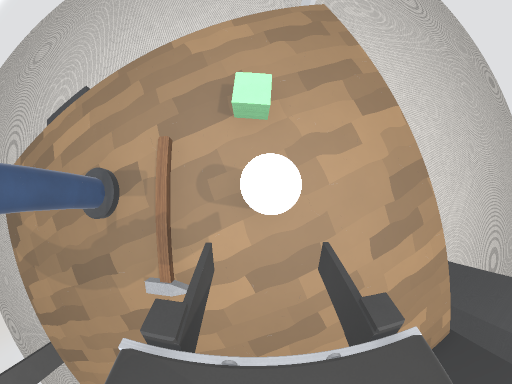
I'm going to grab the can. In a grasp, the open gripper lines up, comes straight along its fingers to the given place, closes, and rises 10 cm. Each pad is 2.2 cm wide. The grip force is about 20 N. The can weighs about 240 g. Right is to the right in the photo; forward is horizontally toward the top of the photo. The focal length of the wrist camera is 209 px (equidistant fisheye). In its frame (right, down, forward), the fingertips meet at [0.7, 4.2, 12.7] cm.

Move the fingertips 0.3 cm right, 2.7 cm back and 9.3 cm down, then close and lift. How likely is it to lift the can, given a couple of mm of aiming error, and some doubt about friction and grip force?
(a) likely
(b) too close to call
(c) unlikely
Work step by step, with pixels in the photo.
Open fingertips: [232, 260] and [295, 260]
Their height above the table: 8.8 cm
Way in: clear.
Between the pads: nothing. They close 4.5 cm to the side of it.
Answer: c

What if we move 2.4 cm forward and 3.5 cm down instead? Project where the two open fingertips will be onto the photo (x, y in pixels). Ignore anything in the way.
[220, 216] and [306, 217]

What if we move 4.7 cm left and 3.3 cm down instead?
[165, 244] and [248, 247]
